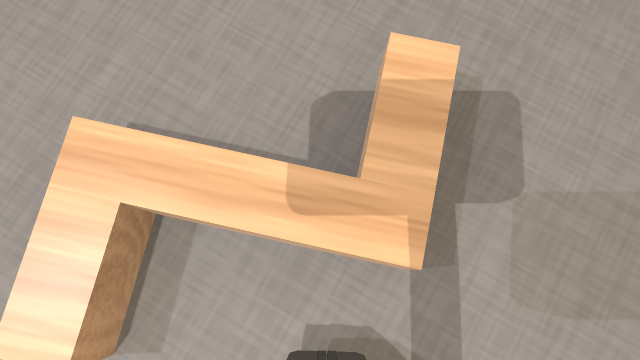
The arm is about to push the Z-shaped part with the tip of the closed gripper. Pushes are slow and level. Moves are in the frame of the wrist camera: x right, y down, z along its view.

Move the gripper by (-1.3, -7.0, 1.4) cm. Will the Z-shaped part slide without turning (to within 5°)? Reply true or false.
false

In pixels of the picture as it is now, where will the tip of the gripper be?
(283, 106)

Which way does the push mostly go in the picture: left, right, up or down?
up

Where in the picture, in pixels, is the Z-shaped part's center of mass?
(248, 197)
